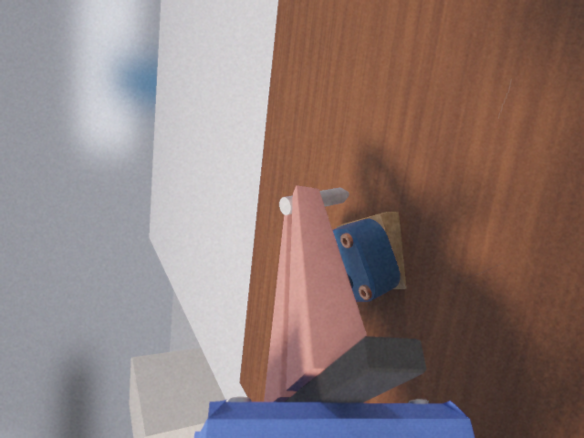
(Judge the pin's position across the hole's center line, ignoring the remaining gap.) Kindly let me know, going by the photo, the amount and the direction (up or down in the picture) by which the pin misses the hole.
Up, 34.6 mm
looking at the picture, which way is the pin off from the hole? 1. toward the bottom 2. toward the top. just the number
2
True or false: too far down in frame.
False
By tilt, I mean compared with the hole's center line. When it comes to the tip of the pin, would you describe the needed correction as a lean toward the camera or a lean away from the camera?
Toward
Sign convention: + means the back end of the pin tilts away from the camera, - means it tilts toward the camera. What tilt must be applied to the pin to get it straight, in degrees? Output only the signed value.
+10
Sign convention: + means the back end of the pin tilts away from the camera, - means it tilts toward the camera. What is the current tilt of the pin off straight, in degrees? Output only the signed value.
-10
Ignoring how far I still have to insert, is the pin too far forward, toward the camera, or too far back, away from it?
It's too far forward.
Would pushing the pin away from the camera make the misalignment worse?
No
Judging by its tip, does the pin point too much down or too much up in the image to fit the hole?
down
